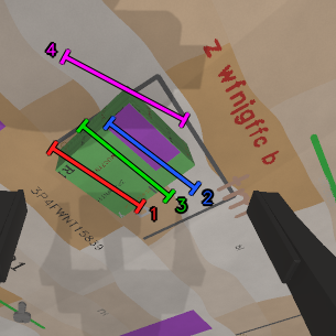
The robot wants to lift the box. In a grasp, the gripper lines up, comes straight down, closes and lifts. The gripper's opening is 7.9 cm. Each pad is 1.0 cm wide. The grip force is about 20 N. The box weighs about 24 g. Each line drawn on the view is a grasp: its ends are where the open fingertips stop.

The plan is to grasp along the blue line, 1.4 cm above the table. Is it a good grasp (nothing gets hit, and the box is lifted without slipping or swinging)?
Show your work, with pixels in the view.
Open fingertips: (109, 123) and (195, 188)
Way in: a finger hits the box at (101, 135).
Answer: No
